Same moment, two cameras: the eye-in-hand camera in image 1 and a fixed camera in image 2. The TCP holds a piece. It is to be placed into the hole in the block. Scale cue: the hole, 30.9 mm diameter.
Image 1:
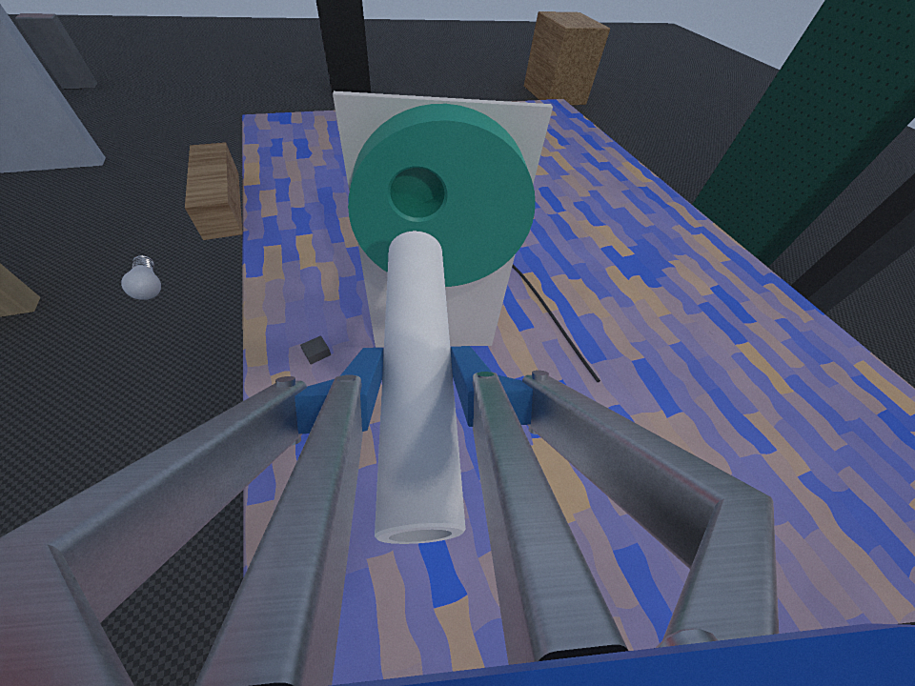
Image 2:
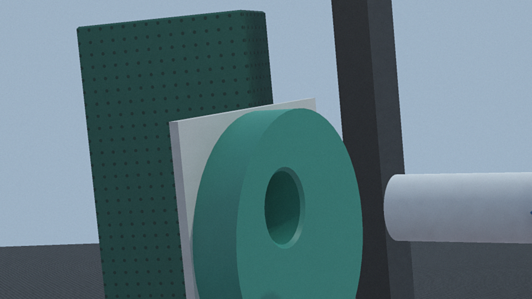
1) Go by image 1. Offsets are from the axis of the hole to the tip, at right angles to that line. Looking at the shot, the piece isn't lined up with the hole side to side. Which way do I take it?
Right
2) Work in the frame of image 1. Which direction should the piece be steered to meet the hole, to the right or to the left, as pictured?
It should be steered to the right.
